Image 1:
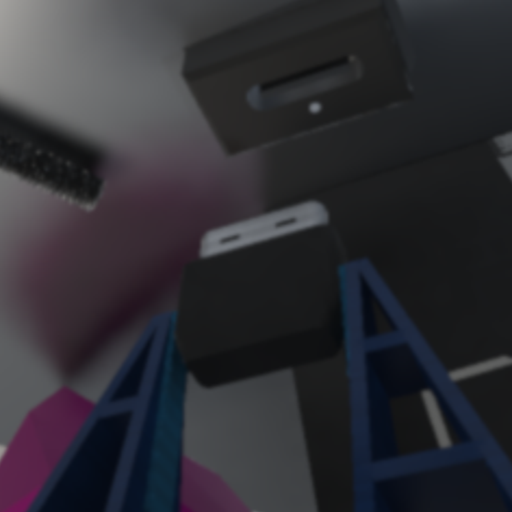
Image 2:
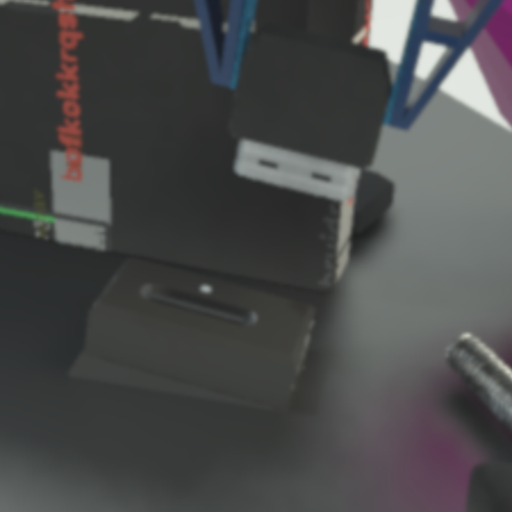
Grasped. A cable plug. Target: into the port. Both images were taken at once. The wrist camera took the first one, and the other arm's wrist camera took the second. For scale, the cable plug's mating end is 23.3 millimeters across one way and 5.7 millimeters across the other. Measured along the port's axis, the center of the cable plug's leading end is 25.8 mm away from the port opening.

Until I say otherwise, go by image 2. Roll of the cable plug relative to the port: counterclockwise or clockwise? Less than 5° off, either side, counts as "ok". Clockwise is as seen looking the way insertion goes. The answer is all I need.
ok
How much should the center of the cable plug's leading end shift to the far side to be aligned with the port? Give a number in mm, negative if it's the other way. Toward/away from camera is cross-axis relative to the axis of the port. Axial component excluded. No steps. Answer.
-8
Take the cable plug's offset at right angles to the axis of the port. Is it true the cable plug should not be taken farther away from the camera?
Yes
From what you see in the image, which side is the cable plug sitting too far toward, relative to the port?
The right
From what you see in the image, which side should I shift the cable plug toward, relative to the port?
The left
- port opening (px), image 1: (304, 83)
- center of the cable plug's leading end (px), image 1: (264, 227)
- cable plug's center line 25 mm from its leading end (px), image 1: (262, 342)
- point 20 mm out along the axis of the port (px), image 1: (308, 145)
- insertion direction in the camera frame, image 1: [0.00, -0.55, 0.83]
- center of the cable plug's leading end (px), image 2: (293, 182)
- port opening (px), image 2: (198, 304)
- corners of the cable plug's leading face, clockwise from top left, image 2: (238, 162), (354, 191), (350, 203), (231, 173)
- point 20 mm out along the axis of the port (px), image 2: (214, 214)
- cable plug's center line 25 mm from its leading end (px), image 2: (320, 56)
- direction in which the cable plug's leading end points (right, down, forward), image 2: [-0.17, 0.85, 0.50]
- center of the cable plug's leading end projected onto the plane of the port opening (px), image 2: (268, 296)
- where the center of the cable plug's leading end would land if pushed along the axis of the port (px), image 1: (265, 140)
